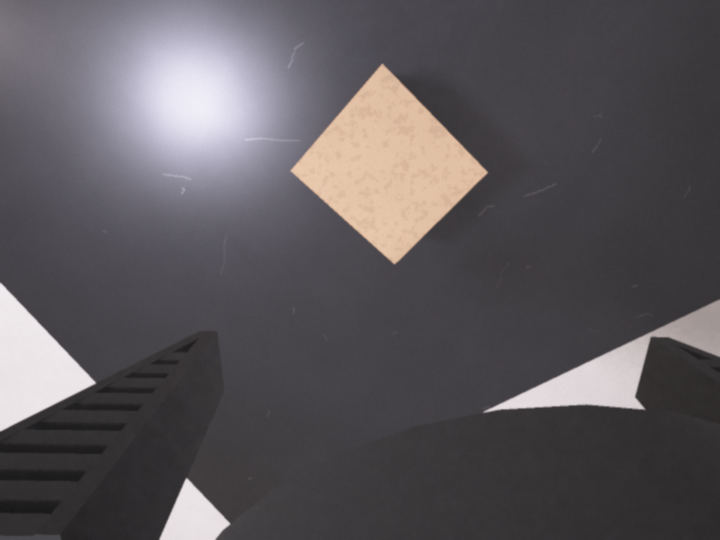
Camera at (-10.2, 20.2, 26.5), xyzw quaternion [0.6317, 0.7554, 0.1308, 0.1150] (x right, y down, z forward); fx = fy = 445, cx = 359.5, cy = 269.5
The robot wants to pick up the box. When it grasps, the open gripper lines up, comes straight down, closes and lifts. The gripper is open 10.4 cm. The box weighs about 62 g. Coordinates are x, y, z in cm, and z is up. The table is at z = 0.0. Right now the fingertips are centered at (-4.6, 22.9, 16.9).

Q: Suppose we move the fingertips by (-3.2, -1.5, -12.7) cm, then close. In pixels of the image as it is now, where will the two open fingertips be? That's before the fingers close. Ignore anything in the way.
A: (272, 162) and (485, 165)

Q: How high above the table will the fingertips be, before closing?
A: 4.3 cm

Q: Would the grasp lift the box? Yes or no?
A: Yes
